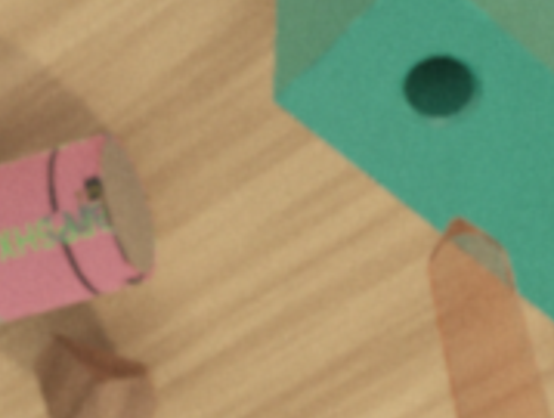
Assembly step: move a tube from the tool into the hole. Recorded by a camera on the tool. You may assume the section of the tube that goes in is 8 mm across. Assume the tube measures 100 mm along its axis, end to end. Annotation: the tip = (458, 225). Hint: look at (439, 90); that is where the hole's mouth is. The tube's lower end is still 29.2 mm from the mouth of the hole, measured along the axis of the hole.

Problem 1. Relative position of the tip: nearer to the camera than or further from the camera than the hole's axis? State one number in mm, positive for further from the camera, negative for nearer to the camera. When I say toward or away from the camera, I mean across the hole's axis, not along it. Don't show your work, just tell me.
-0.2
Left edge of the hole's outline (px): (403, 96)
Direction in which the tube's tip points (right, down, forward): [0.00, -0.52, 0.86]
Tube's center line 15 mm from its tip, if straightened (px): (471, 312)
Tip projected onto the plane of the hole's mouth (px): (438, 89)
